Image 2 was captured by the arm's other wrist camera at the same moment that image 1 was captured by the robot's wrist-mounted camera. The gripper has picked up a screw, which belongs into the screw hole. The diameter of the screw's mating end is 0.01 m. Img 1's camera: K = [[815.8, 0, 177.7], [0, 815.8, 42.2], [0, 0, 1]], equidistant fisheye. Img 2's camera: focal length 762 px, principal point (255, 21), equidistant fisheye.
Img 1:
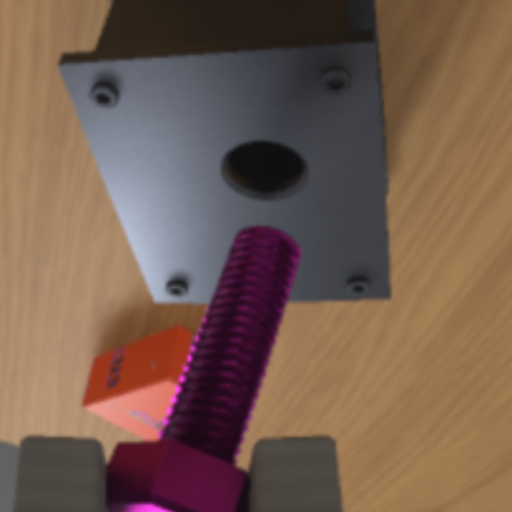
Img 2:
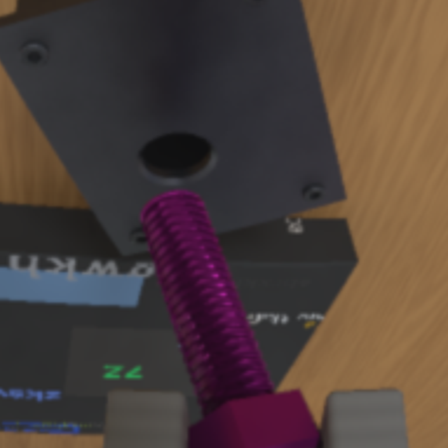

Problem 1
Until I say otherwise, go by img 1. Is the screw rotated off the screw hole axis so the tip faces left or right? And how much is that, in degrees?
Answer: 10° right
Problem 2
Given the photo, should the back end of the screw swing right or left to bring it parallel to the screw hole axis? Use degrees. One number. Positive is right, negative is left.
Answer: +10
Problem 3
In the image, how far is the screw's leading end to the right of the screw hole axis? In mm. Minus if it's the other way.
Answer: +1.6
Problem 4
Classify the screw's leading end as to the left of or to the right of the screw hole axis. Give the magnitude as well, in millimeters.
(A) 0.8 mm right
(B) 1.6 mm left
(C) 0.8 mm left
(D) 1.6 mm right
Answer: D
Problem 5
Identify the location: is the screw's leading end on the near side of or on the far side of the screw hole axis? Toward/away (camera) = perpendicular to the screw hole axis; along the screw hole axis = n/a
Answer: Far side
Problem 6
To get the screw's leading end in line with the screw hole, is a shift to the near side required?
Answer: Yes
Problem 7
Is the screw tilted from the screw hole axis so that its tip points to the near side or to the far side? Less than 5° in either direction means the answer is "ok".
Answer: ok
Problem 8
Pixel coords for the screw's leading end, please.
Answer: (268, 246)
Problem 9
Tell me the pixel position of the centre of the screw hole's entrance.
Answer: (264, 171)
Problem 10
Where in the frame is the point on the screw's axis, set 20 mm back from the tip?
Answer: (226, 366)
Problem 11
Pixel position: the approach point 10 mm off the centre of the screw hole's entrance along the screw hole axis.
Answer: (258, 224)
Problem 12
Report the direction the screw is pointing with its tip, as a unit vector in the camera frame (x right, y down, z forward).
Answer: [0.32, -0.59, 0.74]
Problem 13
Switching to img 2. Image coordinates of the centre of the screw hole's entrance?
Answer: (176, 160)
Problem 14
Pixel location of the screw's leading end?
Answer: (171, 209)
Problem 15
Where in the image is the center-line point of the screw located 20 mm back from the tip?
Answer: (210, 322)
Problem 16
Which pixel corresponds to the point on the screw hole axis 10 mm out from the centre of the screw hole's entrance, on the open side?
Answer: (182, 209)
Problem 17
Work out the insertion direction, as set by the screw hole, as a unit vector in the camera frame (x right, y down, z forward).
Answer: [-0.16, -0.62, 0.77]
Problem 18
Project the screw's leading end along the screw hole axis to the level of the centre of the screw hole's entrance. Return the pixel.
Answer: (165, 151)
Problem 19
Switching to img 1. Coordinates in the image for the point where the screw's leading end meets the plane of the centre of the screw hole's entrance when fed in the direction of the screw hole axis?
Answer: (274, 184)
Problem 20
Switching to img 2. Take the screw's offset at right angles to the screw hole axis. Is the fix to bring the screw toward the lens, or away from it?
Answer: Away from the lens, 2.5 mm.
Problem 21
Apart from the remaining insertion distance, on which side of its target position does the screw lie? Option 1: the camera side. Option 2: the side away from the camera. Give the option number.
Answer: 1
